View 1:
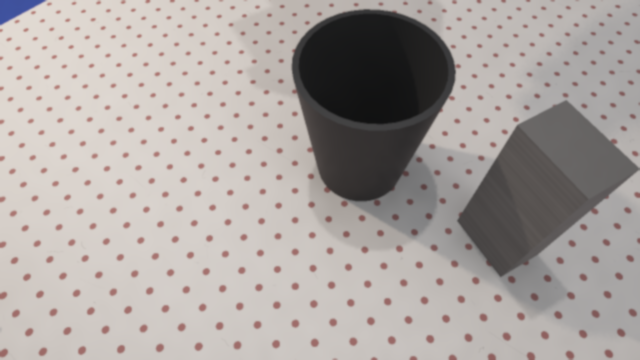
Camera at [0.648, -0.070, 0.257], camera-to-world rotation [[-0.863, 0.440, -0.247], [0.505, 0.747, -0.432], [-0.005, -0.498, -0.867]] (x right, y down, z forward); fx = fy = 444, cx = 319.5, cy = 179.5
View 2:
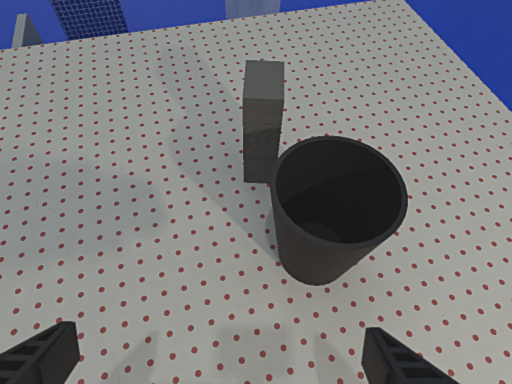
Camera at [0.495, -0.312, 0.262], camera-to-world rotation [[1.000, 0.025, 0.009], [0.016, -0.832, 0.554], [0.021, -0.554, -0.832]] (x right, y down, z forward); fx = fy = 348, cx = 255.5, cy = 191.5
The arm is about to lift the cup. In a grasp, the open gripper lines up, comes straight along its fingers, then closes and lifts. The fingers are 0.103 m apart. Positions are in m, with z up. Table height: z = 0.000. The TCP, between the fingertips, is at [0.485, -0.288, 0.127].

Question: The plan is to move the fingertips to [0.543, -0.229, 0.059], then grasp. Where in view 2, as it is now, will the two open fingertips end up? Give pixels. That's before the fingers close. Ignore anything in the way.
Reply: [244, 261] and [410, 264]

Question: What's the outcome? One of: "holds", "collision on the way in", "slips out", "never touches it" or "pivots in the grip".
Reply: slips out

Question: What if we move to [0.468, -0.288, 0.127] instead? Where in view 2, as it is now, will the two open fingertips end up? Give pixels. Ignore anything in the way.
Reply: [30, 339] and [315, 344]
